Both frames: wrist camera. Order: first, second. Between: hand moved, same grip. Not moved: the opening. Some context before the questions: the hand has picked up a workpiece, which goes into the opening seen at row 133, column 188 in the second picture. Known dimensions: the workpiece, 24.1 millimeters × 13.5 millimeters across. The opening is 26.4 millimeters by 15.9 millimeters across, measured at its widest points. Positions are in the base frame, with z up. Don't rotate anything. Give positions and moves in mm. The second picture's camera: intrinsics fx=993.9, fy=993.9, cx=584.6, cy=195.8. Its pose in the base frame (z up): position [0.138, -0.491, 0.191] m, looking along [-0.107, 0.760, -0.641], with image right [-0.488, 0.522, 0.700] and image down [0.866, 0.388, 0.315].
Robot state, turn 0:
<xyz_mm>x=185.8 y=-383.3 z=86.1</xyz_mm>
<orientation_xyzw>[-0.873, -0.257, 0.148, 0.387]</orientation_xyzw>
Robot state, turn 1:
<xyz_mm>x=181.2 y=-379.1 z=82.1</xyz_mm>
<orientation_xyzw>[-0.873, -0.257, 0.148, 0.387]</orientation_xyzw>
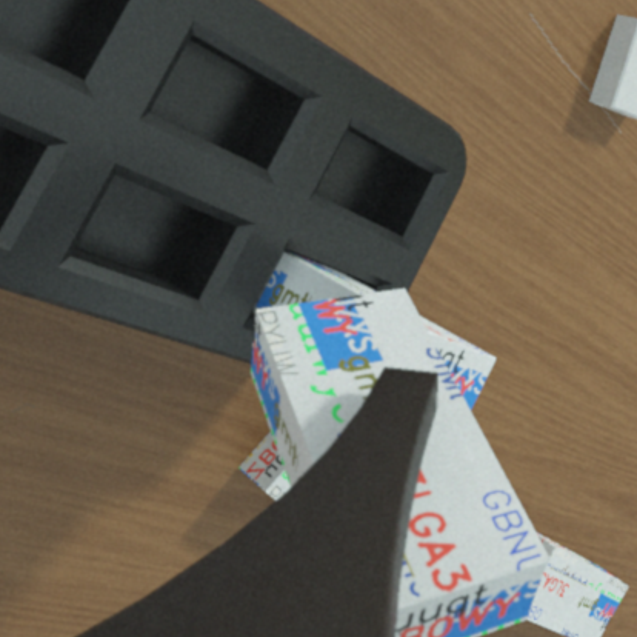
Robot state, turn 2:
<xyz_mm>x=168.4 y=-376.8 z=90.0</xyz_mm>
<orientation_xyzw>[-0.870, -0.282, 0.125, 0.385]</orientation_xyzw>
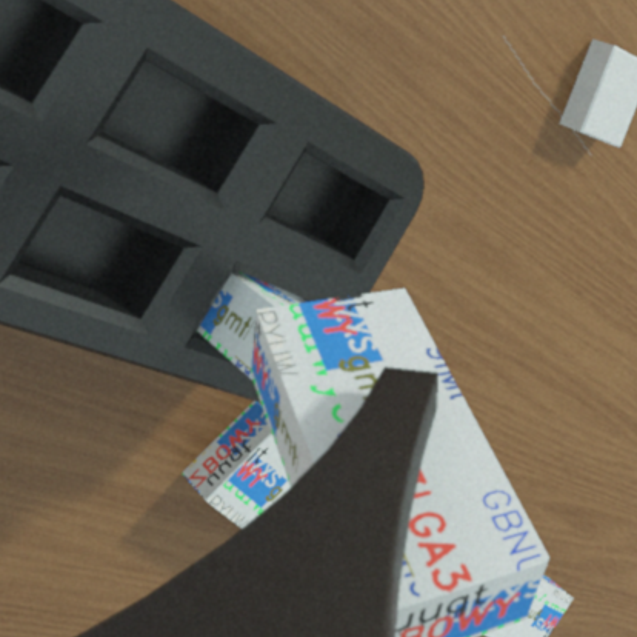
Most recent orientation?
[-0.870, -0.282, 0.125, 0.385]

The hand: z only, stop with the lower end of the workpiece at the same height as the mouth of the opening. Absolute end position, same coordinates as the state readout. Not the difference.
x=168.4 y=-376.8 z=42.1

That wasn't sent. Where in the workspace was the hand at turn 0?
x=185.8 y=-383.3 z=86.1

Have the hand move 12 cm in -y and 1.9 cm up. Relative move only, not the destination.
x=0.0 y=-120.0 z=19.0
